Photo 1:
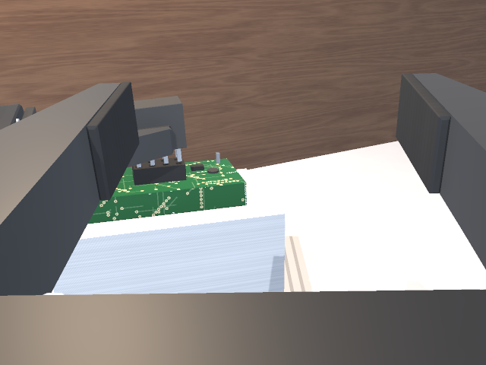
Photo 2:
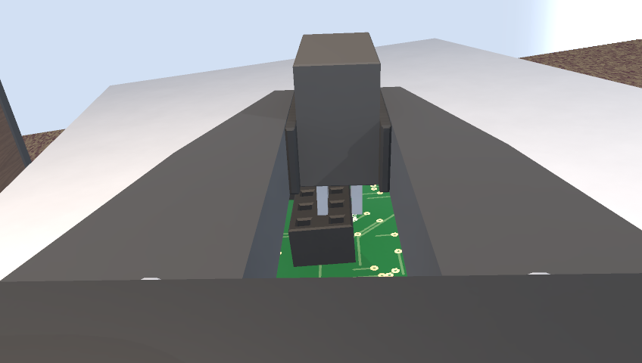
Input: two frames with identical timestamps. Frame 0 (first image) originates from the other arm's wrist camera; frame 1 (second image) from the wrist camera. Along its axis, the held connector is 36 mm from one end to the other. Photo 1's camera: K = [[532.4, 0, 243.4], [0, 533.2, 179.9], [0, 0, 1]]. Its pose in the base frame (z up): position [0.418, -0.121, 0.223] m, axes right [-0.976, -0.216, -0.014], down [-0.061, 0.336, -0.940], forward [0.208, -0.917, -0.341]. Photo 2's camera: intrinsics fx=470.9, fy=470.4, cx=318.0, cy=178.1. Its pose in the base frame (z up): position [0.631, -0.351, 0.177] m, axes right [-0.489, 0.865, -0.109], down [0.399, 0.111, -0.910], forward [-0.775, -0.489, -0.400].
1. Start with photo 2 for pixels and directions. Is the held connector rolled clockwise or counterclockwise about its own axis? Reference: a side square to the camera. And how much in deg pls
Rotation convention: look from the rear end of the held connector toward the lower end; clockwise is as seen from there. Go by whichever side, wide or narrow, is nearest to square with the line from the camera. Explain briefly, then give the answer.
Across its lower end, its midline runs from (319, 188) to (359, 187)
Square to the camera, that would run from (319, 188) to (359, 187)
So it's rolled about 0°
=> 0°
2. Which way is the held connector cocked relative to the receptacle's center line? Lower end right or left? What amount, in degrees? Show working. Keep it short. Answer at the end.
Lower end at (339, 188)
30 mm back along its center line: (336, 73)
If it were straight, that would be at (327, 72)
The difference has a component of 8.8 px right
At about 4.32 px/mm, that's 8.8 / 4.32 = 2.0 mm
Its rear end leans asin(2.0 / 30) = 4° that way, so its lower end points left
=> Left, 4°
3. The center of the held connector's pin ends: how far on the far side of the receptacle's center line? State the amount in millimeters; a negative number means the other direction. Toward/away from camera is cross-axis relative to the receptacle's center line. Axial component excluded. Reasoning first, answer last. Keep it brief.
Photo 2: lower end at (339, 188), receptacle at (321, 198)
Photo 1: lower end at (158, 161), receptacle at (158, 162)
Let g be the gap along the axis, d the offset away from photo 2's camera, and s the offset to the right in photo 2
s ≈ 4.8 mm
In photo 2 it looks 2.1 mm out along the axis: 0.9 g + 0.44 d - 0.01 s = 2.1
In photo 1 it looks 0.3 mm across the axis (right is positive): 0.99 d + 0.15 s = 0.3
Solving: g = 2.6 mm, d = -0.4 mm
=> -0.4
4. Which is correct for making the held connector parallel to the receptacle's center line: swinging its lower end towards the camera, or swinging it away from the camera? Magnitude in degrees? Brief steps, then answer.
If it were straight, the held connector would be seen about 65° from end-on
It's seen about 62° from end-on
Its rear end leans 65 - 62 = 3° towards the camera, so its lower end points away from the camera
=> Towards, 3°
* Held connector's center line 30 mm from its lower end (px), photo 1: (152, 112)
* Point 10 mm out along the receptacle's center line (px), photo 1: (157, 147)
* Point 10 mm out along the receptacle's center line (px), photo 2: (317, 163)
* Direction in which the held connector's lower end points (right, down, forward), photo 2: [0.04, 0.89, 0.45]
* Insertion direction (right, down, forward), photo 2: [0.11, 0.91, 0.40]
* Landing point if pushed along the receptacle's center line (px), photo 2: (340, 196)
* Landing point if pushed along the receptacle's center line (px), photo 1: (158, 165)
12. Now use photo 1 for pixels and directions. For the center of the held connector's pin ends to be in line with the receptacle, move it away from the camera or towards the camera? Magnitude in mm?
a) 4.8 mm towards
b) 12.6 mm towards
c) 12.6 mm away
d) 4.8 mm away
d
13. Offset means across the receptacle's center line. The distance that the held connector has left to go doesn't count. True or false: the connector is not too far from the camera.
True
